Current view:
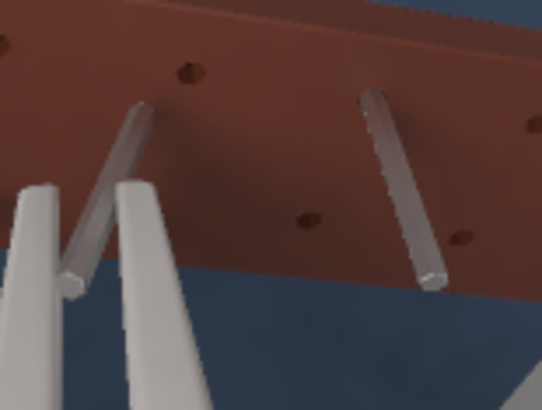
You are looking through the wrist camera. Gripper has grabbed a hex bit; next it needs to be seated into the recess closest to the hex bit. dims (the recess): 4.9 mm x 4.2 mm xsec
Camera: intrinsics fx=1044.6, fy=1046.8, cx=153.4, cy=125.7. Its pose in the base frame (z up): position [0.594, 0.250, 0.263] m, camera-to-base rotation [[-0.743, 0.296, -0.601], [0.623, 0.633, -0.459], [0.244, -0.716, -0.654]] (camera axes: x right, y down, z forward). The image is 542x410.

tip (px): (143, 113)
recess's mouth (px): (191, 73)
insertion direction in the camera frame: [-0.08, -0.69, 0.72]
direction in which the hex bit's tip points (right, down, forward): [0.20, -0.50, 0.84]
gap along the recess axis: 5.3 mm
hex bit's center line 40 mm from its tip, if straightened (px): (167, 345)
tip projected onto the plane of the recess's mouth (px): (141, 88)

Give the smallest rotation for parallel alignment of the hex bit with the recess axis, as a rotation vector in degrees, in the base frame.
[-7, 5, 19]

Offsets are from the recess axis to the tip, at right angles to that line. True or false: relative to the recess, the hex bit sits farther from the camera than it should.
True

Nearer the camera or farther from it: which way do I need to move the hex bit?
Nearer the camera.

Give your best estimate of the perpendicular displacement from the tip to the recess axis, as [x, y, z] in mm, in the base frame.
[-5.4, 3.9, 4.2]

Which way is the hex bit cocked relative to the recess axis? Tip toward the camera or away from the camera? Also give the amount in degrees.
away, 15 deg

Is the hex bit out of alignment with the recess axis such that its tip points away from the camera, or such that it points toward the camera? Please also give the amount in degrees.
away, 15 deg

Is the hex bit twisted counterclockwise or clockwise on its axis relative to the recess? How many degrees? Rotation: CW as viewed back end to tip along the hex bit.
Unclear from this view: probably between 32 deg clockwise and 7 deg counterclockwise. A closer look or another angle would help.

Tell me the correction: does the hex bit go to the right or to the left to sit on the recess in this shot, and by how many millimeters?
To the right, 7.7 millimeters

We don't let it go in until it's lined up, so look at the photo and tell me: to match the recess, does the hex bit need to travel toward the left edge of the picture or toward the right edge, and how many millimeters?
Toward the right edge, 7.7 mm
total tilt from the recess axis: 21 deg
